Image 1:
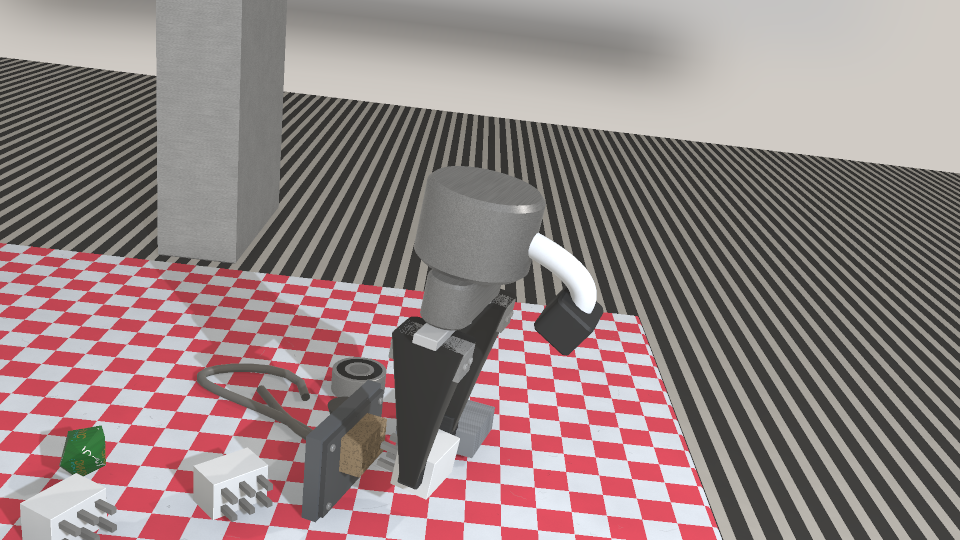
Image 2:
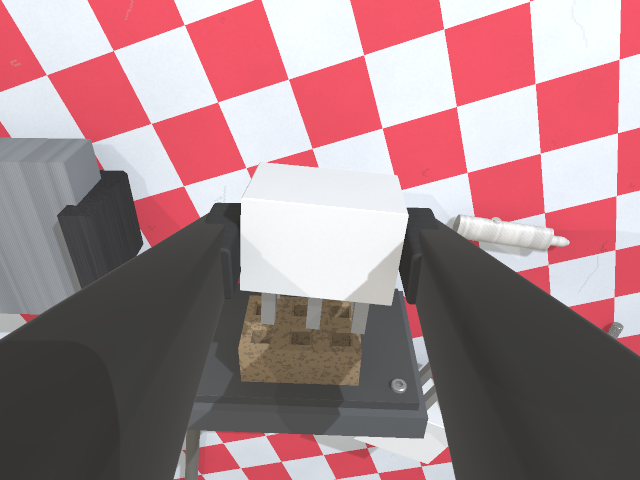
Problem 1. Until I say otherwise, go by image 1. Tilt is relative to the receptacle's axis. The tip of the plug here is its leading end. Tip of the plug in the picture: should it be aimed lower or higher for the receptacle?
lower
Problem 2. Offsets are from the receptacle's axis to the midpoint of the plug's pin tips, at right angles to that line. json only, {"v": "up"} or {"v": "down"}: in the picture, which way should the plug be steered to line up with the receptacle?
{"v": "down"}
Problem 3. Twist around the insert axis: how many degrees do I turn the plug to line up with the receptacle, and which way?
2.2°, counterclockwise
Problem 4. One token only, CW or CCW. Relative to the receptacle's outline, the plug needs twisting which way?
CCW
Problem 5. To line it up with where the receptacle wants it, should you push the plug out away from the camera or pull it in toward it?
Push out
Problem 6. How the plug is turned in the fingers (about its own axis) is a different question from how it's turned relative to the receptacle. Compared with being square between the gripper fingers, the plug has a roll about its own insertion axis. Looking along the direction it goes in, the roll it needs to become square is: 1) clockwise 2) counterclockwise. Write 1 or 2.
2
